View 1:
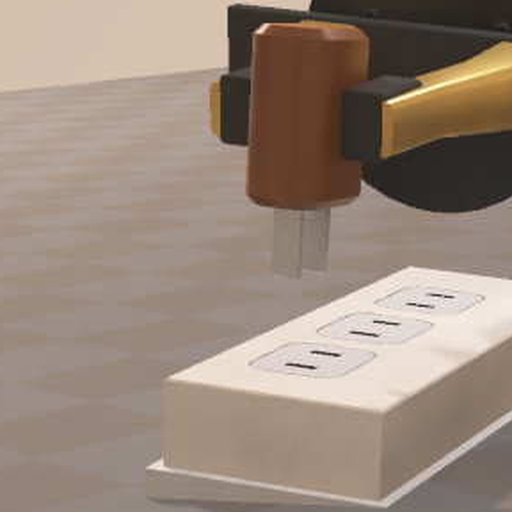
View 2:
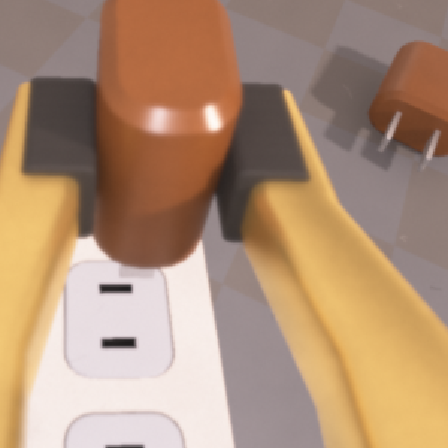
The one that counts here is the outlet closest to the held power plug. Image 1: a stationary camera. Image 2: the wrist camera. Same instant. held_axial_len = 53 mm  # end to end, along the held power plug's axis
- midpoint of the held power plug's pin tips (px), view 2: (135, 245)

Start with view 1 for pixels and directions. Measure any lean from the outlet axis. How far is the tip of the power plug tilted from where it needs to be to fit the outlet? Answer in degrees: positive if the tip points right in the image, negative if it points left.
-2°
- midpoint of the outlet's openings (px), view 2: (117, 315)
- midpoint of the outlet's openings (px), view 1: (313, 359)
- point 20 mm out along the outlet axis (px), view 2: (124, 259)
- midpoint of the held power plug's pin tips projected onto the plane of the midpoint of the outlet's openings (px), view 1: (296, 361)

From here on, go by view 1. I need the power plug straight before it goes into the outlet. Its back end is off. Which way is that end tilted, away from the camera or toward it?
Away from the camera.
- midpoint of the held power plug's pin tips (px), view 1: (299, 275)

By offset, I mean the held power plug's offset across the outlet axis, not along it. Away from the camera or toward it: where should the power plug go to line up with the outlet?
Away from it

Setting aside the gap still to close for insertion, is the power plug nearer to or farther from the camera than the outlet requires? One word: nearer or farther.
nearer
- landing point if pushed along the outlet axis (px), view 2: (127, 299)

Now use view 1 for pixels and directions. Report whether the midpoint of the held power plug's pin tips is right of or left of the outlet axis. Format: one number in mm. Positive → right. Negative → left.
-3.6

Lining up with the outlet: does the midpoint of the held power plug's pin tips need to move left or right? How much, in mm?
right, 3.6 mm
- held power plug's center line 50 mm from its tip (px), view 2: (168, 54)
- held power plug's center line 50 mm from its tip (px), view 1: (312, 39)
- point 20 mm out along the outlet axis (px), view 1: (316, 270)
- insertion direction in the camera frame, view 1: [-0.07, 0.96, 0.28]

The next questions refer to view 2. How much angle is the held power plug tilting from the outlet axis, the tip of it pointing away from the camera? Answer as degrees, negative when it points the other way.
+4
